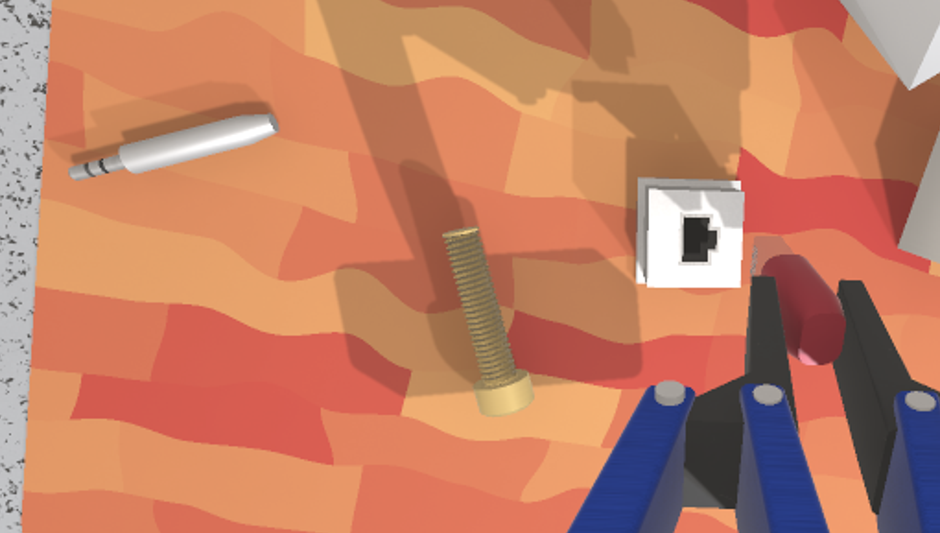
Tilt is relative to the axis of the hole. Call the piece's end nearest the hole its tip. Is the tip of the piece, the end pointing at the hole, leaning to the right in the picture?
No

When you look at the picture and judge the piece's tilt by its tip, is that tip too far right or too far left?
The tip is too far left.

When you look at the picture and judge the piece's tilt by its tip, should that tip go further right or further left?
The tip should go further right.

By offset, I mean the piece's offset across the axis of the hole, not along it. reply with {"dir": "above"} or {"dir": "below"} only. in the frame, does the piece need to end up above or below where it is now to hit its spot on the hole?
{"dir": "above"}

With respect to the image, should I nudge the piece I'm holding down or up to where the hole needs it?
up

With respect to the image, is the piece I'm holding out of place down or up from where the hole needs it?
down

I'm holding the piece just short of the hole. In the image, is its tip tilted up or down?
Up

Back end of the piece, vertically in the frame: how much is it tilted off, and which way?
15.3°, down

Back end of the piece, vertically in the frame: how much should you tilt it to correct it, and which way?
15.3°, up

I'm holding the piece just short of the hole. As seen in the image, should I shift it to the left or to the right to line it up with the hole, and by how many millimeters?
To the left, 14.9 mm
